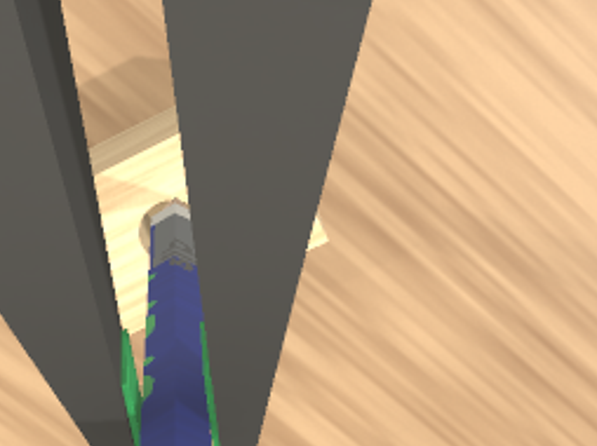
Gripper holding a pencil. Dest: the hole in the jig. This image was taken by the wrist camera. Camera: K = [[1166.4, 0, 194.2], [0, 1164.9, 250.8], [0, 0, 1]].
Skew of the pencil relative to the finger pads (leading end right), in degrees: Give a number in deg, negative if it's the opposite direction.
0
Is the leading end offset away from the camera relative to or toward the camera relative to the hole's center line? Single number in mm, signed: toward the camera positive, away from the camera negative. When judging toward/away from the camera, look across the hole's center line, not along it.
6.7
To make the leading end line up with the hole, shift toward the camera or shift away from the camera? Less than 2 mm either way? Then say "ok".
Away
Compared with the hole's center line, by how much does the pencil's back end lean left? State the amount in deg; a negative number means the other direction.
0
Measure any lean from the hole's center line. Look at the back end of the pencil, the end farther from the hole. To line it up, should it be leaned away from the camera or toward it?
Toward it
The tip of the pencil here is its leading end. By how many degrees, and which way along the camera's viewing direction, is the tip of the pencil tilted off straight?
3° toward the camera
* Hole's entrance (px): (172, 232)
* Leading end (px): (175, 200)
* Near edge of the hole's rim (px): (173, 200)
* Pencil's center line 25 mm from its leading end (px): (175, 254)
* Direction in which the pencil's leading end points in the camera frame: [-0.02, -0.39, 0.92]
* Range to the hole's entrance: 21.7 cm
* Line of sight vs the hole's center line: 19°
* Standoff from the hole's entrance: 1.2 mm
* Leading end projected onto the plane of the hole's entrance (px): (175, 198)
